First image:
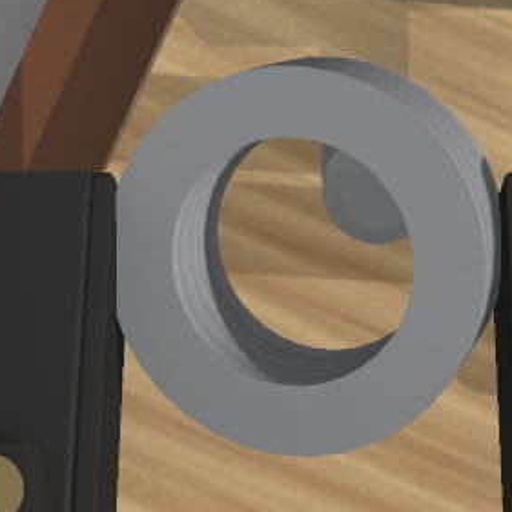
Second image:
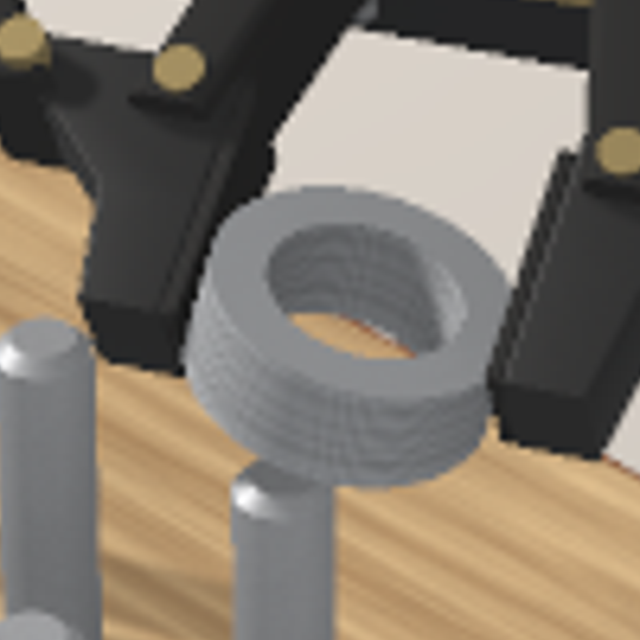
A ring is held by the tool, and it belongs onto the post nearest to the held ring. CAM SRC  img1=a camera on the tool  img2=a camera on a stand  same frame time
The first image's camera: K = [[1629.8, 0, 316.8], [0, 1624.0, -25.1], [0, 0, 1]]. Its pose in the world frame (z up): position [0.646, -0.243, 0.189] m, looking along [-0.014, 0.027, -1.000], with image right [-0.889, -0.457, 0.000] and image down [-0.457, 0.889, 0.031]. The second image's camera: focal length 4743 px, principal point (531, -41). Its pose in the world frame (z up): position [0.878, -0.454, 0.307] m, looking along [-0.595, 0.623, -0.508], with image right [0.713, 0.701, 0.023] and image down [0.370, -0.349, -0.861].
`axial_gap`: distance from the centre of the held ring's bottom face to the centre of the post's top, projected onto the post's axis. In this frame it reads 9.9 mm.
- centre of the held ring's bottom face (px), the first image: (327, 235)
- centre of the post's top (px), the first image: (378, 191)
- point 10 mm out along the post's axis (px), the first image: (383, 213)
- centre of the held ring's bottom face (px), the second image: (337, 381)
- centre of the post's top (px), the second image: (284, 474)
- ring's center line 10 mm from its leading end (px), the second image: (364, 295)
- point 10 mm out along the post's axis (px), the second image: (283, 381)
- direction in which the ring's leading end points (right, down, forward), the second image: [-0.25, 0.79, 0.56]
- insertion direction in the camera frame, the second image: [-0.02, 0.86, 0.51]
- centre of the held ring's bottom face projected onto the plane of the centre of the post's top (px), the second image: (336, 473)
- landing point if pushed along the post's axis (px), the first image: (326, 212)
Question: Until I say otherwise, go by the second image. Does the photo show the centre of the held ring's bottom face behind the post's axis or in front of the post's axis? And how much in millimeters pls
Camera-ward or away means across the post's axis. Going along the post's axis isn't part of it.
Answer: 0 mm
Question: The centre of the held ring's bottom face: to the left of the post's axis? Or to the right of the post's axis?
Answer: right
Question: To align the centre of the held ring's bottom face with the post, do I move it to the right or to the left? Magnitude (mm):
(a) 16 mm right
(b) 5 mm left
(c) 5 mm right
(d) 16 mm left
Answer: b
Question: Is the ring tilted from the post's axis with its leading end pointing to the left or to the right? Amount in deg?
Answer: left, 13°
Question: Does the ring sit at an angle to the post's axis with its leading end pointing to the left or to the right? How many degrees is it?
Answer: left, 13°
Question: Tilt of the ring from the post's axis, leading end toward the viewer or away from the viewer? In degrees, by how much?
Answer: away, 6°
